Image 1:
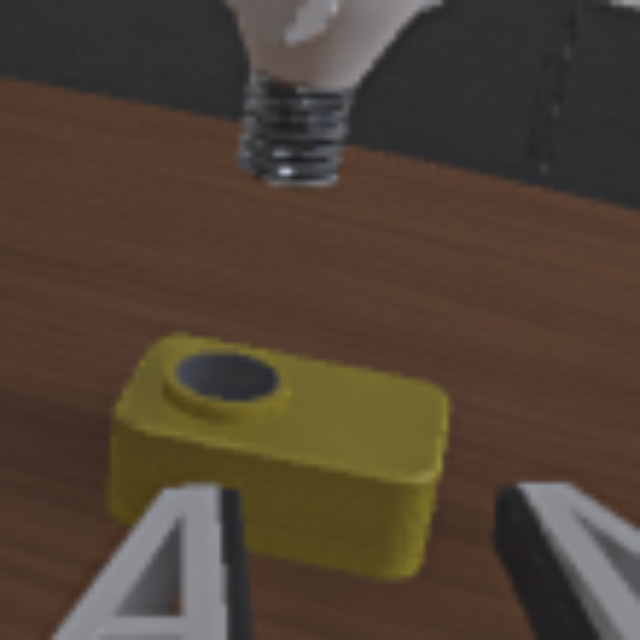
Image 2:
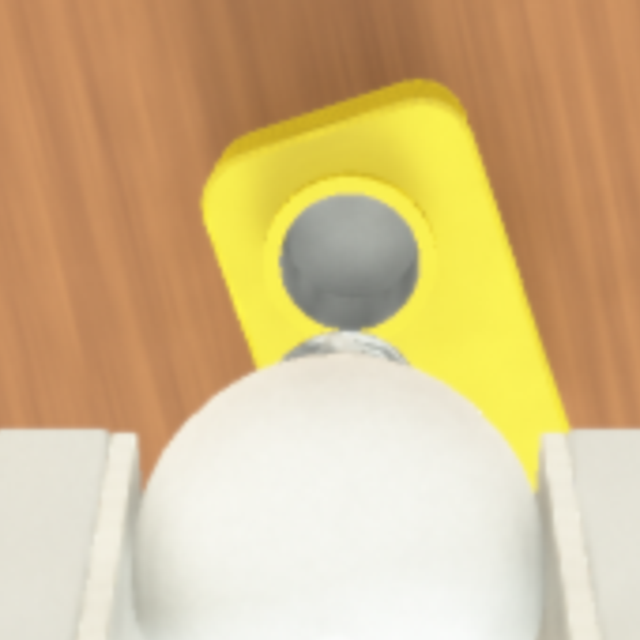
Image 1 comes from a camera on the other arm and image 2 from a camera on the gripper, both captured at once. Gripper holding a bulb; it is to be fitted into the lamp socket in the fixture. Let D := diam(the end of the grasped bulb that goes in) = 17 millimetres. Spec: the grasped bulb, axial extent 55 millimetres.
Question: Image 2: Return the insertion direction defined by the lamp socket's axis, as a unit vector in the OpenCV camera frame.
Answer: [0.03, -0.16, 0.99]

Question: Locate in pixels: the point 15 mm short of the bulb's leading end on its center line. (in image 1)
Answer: (302, 82)

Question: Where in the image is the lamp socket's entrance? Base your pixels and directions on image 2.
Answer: (349, 262)

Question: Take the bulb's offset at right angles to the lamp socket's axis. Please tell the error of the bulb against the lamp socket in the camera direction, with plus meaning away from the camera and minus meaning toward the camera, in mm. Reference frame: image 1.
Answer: -2.4 mm

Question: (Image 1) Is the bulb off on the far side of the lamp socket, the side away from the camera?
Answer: No

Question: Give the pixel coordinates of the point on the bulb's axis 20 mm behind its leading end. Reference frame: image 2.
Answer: (341, 478)

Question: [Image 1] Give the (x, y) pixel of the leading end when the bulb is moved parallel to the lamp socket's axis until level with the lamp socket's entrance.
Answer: (258, 385)

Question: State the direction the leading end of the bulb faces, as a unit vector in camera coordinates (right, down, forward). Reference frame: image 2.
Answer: [0.01, -0.20, 0.98]

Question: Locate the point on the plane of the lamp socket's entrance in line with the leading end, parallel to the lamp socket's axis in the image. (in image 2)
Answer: (351, 307)

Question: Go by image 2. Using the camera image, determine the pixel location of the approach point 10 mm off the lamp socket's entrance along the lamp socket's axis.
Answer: (347, 281)

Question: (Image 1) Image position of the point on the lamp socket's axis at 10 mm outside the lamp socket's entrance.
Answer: (234, 324)

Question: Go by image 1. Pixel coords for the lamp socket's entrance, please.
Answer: (227, 375)

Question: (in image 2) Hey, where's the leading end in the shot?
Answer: (343, 403)

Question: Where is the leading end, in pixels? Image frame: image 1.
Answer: (286, 170)

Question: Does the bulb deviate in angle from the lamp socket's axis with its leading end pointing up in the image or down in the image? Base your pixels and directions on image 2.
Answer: up

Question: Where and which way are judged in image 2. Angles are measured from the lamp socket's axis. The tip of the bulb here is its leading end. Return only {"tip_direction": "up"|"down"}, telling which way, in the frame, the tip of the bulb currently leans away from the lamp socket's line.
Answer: {"tip_direction": "up"}
